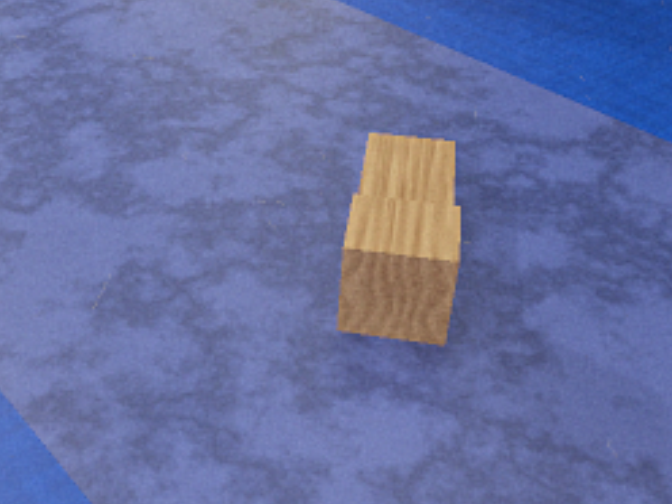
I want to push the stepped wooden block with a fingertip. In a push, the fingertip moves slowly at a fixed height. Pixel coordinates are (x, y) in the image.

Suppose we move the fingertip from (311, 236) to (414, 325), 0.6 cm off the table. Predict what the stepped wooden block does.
It slides, and turns counterclockwise by about 25° (seen from above).
